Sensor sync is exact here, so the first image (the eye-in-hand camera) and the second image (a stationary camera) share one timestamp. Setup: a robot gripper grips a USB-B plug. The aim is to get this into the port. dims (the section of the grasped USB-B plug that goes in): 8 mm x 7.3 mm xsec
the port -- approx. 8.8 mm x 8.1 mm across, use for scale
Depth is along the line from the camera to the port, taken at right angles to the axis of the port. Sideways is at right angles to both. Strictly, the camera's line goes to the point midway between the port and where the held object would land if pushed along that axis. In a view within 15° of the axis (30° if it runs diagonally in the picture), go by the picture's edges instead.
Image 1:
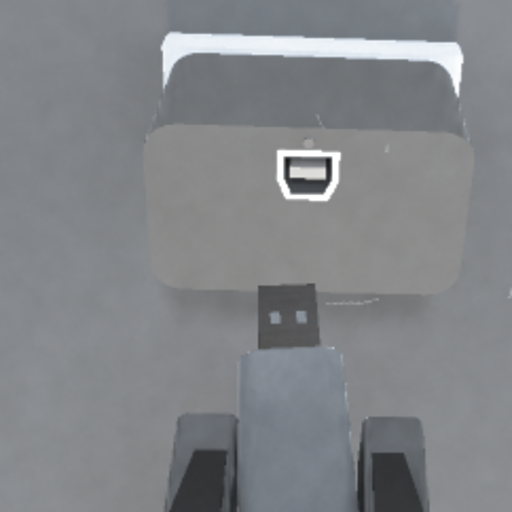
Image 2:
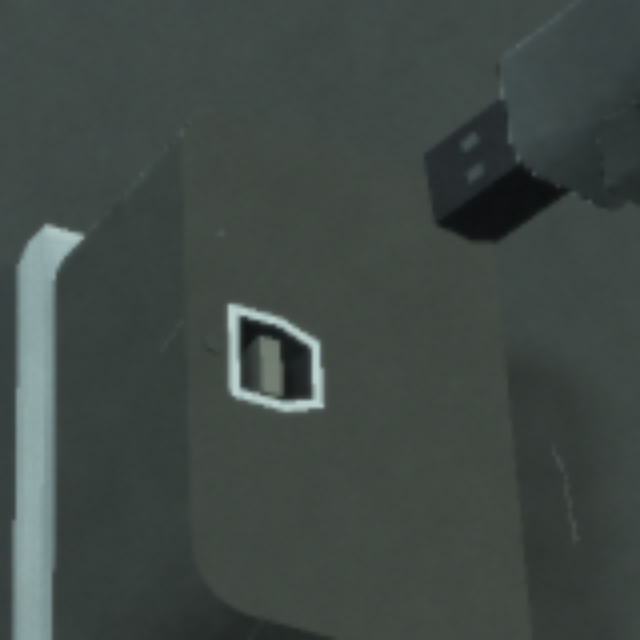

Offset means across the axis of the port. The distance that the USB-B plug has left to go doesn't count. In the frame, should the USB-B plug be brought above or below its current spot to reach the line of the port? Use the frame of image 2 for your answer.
Above
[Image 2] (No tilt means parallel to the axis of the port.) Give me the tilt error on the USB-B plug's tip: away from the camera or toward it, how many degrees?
Toward the camera, 11.1°
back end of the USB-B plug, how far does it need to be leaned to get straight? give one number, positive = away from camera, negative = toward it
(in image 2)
-11.1°
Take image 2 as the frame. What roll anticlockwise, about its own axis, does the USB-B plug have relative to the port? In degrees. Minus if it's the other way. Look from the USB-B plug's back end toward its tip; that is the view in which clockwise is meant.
0.0
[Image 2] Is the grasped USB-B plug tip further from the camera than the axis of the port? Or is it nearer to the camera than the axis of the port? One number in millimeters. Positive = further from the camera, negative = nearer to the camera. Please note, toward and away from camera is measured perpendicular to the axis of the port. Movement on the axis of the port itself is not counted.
-2.7
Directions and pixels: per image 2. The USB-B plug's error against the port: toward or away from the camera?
Toward
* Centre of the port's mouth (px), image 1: [307, 175]
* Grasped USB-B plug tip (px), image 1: [286, 300]
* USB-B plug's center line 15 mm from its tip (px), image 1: [291, 395]
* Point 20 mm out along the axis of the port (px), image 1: [305, 244]
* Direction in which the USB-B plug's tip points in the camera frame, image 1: [-0.10, -0.61, 0.78]
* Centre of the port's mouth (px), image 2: [275, 362]
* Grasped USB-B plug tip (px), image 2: [458, 205]
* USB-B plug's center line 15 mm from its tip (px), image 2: [581, 117]
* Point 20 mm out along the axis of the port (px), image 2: [382, 264]
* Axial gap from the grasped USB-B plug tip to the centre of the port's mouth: 34.7 mm
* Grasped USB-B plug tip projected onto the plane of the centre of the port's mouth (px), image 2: [264, 380]
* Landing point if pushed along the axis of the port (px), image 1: [294, 169]
